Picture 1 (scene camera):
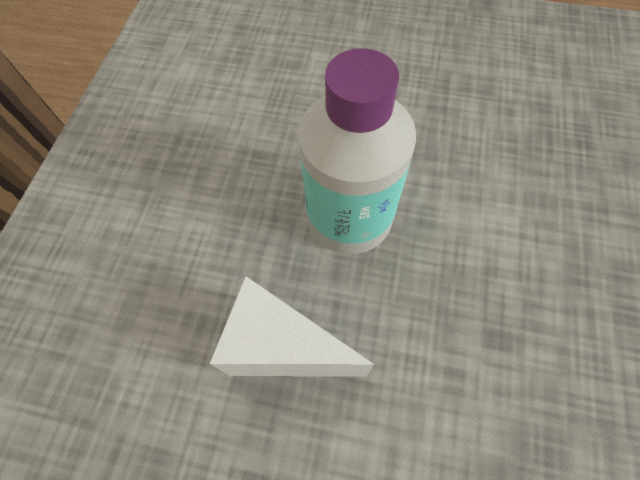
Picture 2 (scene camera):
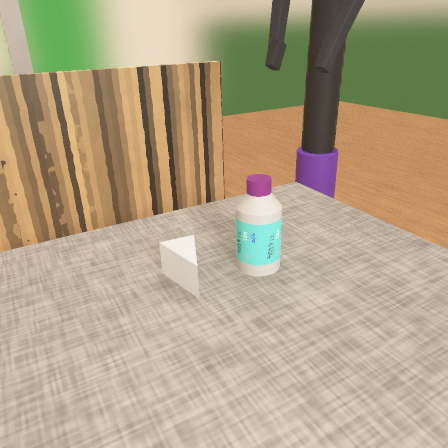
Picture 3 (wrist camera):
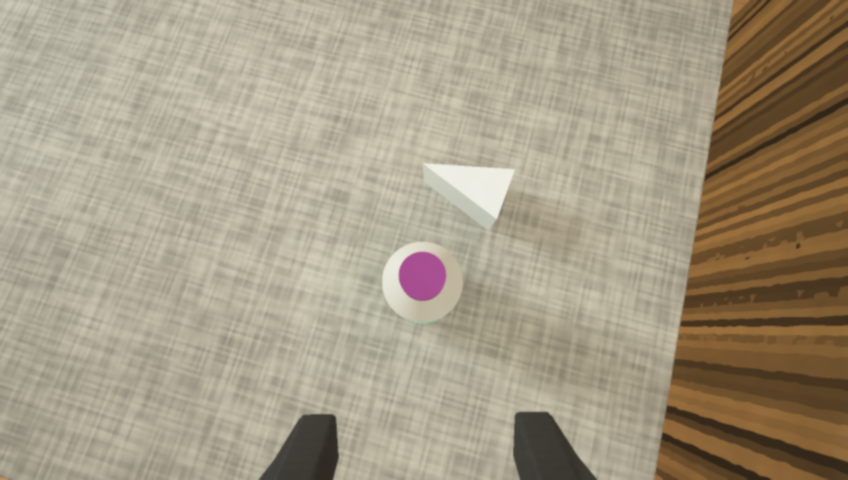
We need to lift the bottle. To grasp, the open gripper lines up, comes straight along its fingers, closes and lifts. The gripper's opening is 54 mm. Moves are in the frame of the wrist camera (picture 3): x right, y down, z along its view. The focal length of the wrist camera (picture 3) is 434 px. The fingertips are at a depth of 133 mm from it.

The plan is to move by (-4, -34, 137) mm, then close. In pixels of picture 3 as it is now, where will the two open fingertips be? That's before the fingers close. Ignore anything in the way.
(375, 283) and (461, 282)

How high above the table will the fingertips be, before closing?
92 mm

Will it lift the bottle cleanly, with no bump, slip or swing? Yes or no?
Yes
